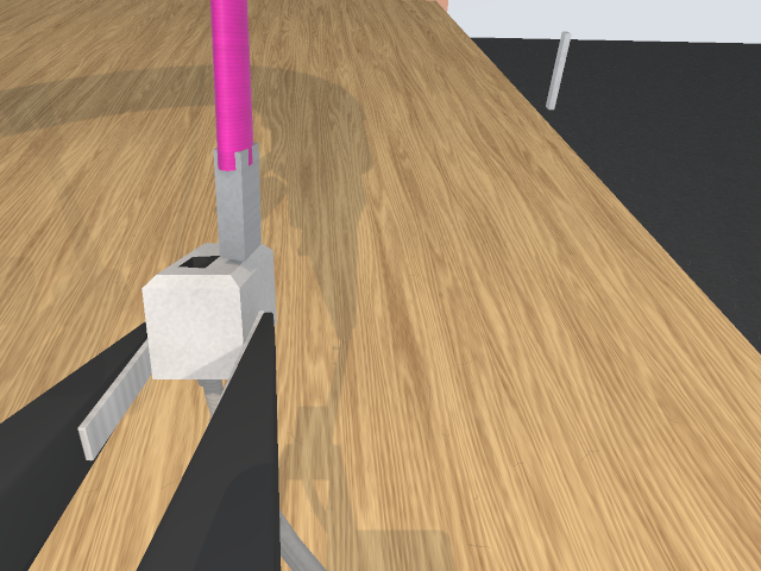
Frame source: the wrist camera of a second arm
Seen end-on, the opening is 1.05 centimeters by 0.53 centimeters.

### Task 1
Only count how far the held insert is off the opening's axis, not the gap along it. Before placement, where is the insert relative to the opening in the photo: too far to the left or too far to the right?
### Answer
It's too far to the right.

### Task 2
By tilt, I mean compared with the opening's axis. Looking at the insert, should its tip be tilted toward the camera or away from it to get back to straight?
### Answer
toward

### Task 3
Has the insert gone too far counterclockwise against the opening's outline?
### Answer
No

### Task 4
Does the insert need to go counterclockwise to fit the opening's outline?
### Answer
Yes

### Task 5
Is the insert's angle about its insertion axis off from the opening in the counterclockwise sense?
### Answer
No.
